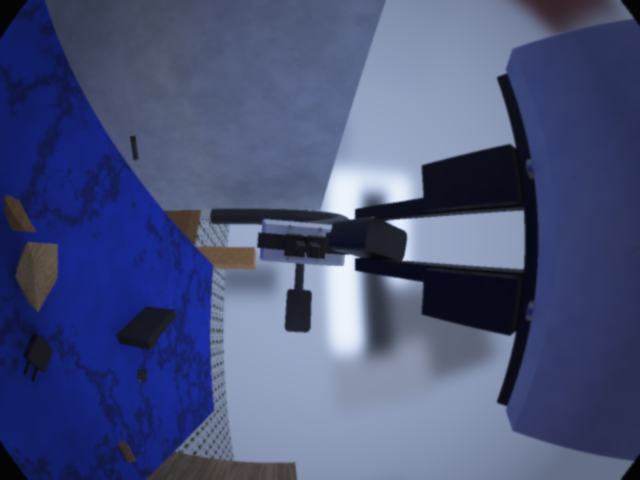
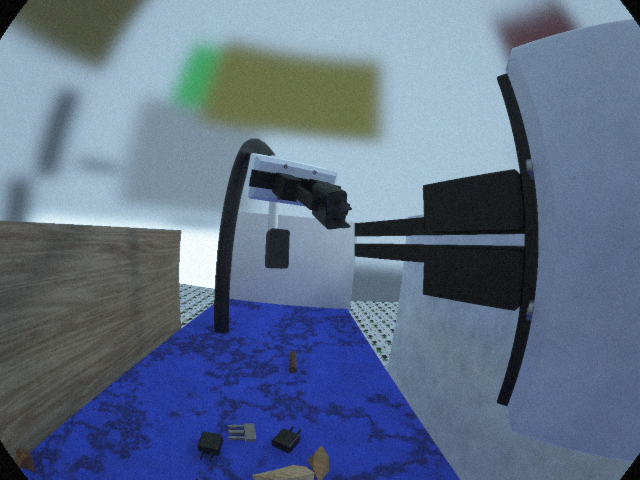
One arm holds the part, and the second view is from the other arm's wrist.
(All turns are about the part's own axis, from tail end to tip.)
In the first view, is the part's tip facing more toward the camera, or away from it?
away
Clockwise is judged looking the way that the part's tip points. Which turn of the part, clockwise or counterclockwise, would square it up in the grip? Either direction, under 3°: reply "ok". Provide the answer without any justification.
counterclockwise
